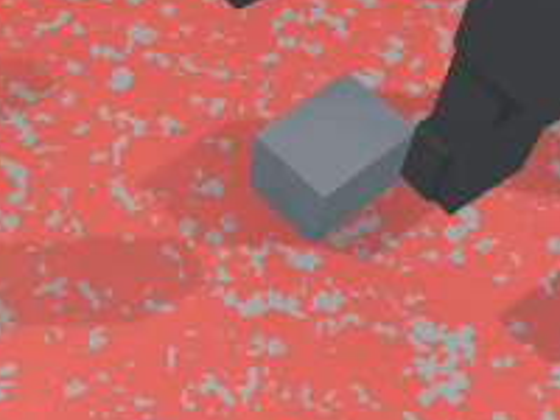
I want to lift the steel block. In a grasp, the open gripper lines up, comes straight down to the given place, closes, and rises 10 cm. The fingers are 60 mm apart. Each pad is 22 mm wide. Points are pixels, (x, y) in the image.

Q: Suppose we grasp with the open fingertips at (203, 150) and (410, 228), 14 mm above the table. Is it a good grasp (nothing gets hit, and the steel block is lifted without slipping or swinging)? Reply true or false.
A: true
